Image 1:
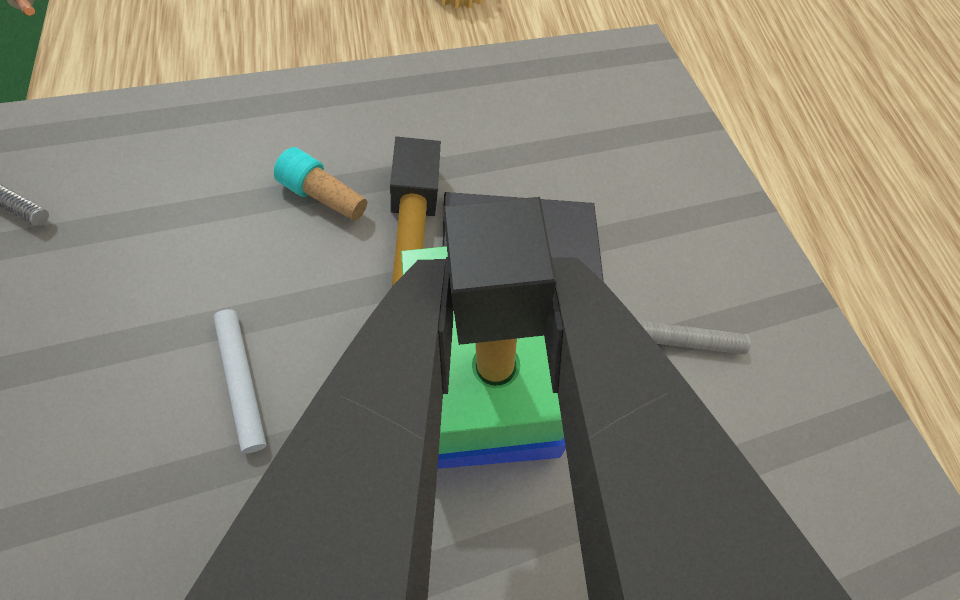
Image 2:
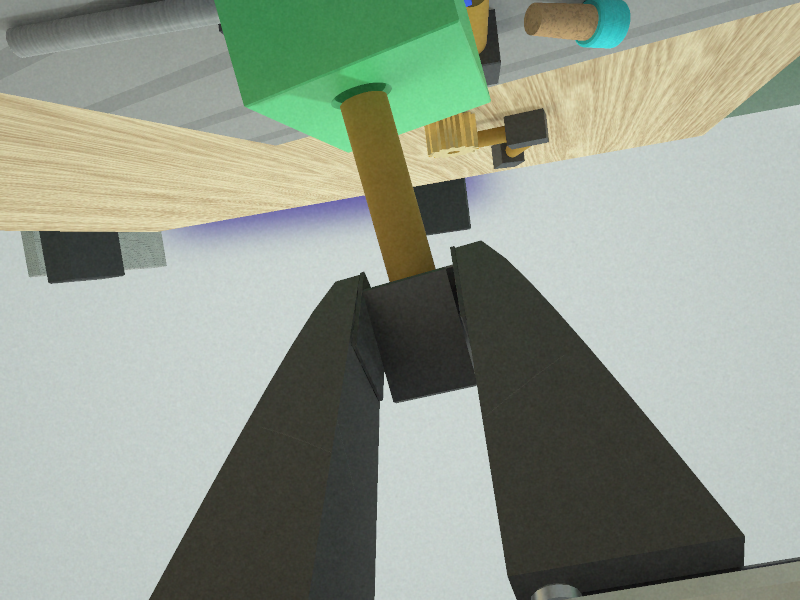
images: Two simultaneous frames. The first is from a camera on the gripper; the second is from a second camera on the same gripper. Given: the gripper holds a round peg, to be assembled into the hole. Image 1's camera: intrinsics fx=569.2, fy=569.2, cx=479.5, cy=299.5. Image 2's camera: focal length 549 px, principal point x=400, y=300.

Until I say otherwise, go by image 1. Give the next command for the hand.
It's lined up and straight, so push it straight in.
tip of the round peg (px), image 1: x=495, y=363
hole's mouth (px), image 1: x=496, y=364
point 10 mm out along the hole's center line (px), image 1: x=496, y=353
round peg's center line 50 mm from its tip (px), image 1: x=496, y=291
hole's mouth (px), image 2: x=361, y=96
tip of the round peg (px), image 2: x=363, y=101
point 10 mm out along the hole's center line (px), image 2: x=372, y=136
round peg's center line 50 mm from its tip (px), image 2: x=418, y=297
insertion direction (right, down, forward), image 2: [-0.27, -0.96, -0.03]
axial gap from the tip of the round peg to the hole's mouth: 1.3 mm
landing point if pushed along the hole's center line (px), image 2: x=362, y=96
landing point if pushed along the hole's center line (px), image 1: x=495, y=364
